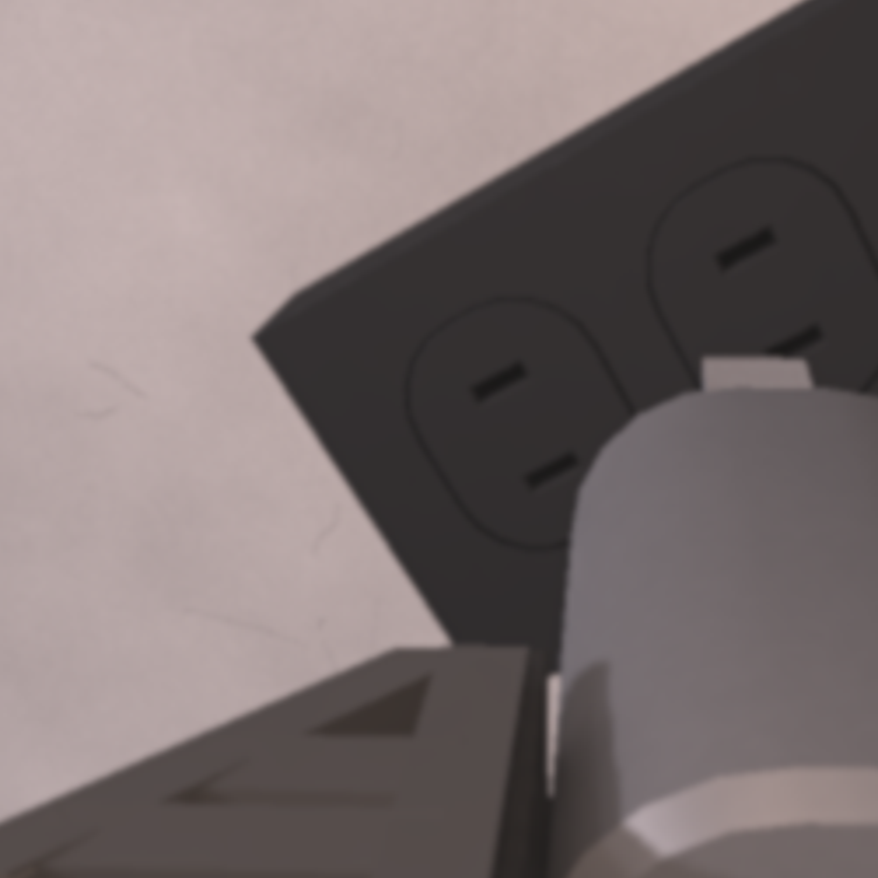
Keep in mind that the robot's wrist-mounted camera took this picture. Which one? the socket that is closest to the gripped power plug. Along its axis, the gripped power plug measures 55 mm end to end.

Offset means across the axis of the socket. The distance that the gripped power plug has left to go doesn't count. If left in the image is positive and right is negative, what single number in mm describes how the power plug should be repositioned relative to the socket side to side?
-5.9 mm

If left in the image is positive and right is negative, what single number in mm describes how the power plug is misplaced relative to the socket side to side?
+5.9 mm

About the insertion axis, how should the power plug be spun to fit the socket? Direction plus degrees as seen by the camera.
CCW 30°

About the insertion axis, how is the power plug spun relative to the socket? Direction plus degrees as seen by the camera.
CW 30°

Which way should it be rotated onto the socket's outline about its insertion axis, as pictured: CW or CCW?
CCW

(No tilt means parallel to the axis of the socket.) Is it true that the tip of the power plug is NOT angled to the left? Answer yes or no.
no

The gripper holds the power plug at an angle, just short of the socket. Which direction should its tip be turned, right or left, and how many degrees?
Right, 2 degrees

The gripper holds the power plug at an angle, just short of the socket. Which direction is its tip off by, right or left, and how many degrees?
Left, 2 degrees

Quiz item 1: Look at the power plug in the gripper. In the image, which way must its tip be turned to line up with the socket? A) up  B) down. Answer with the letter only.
B

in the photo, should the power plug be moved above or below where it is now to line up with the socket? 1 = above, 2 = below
2

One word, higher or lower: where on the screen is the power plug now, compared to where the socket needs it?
higher
